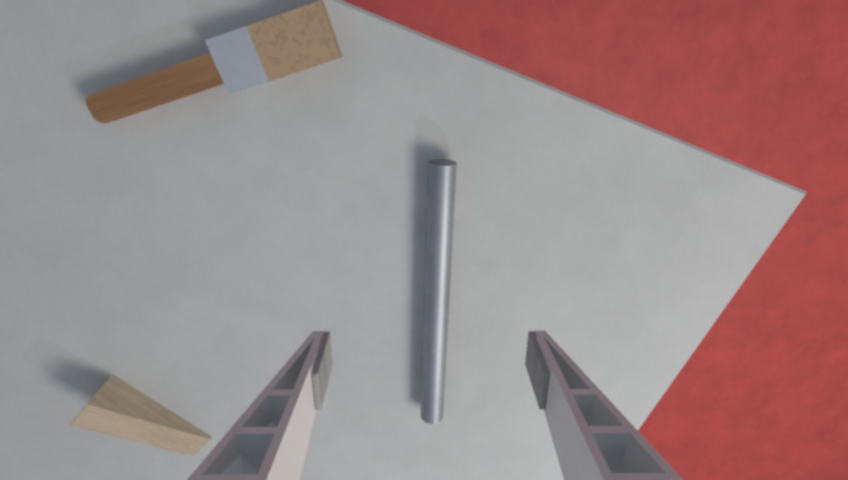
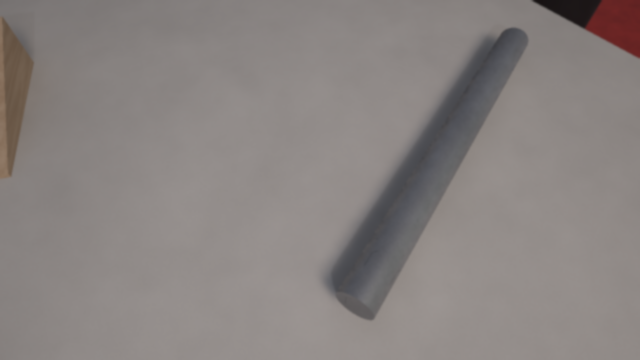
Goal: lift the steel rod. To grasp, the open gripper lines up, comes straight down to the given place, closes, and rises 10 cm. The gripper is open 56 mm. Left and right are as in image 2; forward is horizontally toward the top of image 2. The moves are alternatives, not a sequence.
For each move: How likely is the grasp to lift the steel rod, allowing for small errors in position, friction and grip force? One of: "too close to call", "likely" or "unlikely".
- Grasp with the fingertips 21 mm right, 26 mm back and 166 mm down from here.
unlikely
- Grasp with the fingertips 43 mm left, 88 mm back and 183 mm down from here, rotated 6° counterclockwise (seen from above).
unlikely
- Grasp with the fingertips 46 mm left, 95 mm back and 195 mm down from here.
likely
